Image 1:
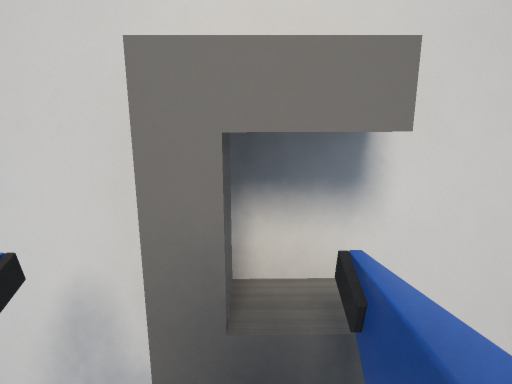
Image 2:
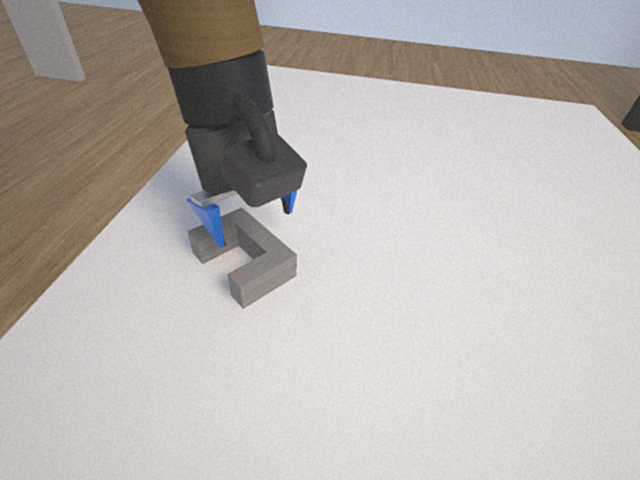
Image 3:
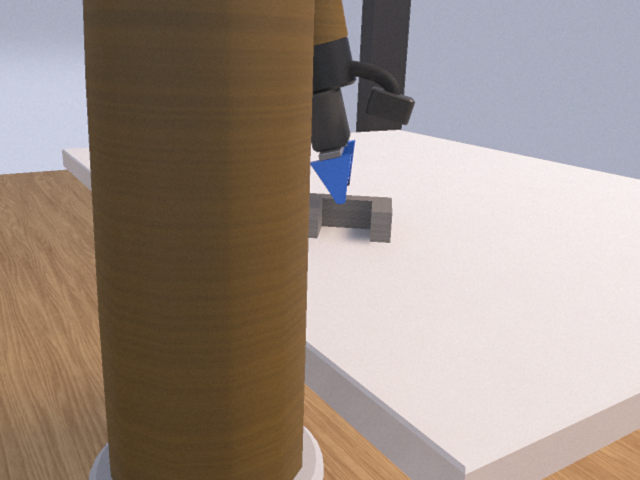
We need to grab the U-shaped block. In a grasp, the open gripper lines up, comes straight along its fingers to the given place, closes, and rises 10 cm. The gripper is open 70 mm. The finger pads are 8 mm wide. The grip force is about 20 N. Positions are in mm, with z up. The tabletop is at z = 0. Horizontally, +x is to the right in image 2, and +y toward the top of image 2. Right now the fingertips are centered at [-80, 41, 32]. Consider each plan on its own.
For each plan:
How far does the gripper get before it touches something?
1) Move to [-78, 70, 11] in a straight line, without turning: About 20 mm
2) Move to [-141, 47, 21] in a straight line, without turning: About 22 mm
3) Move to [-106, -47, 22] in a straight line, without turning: About 31 mm
